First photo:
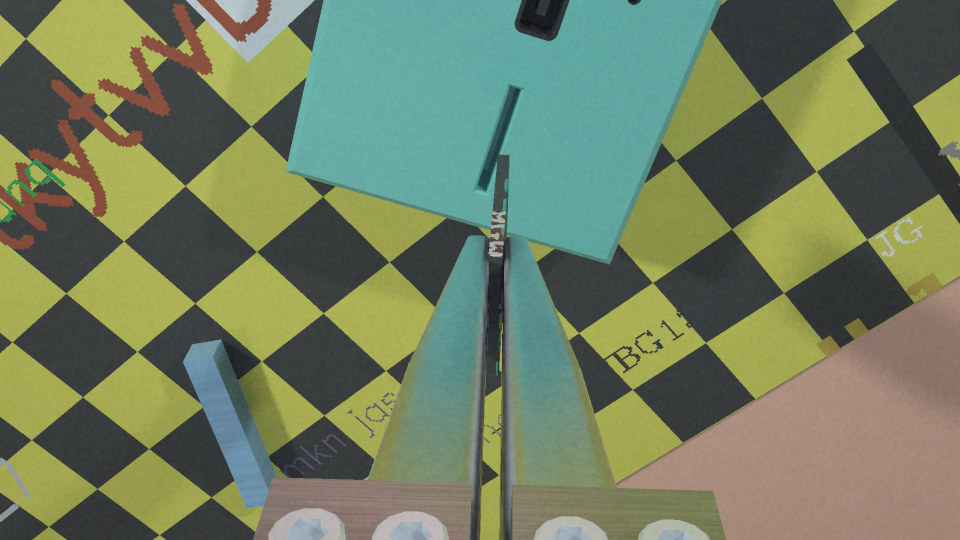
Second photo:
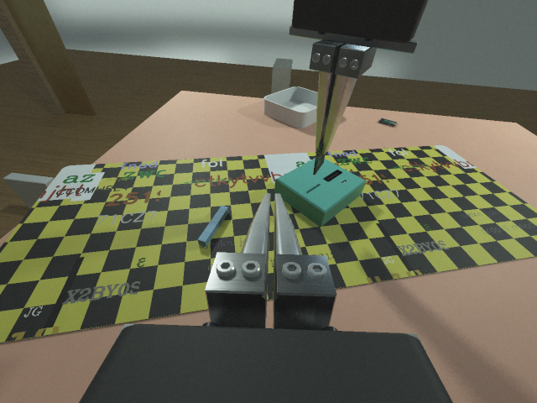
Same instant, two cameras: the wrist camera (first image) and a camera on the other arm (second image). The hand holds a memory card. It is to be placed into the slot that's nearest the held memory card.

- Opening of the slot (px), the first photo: (498, 141)
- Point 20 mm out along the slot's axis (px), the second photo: (316, 174)
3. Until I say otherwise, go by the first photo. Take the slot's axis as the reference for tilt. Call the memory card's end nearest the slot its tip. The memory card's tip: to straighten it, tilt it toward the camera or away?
Away, by 6°.
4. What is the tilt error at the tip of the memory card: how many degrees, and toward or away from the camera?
6° toward the camera
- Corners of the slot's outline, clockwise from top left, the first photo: (510, 86), (521, 90), (486, 193), (475, 190)
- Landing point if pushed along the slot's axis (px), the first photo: (502, 151)
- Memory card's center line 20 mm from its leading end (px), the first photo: (497, 274)
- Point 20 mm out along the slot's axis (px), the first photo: (497, 180)
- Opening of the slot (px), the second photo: (313, 188)
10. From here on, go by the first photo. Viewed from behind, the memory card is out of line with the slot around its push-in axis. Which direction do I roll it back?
Clockwise
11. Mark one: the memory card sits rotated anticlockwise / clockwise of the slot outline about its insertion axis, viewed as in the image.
anticlockwise
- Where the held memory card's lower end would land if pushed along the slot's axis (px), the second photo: (313, 189)
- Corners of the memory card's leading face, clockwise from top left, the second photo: (321, 162), (323, 162), (314, 175), (313, 174)
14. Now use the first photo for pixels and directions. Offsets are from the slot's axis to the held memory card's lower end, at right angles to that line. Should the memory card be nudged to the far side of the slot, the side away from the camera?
No
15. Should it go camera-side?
Yes.
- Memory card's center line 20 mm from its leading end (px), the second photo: (321, 153)
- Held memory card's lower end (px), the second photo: (318, 168)
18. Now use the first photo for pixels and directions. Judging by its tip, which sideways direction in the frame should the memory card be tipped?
Left
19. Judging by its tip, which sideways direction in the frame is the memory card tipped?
Right
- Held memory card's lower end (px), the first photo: (502, 211)
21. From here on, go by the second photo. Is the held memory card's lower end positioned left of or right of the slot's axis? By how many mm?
Right, 0.5 mm
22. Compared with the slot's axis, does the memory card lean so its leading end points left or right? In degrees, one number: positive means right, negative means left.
3
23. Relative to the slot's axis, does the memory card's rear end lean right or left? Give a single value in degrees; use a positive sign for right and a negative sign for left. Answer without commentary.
-3
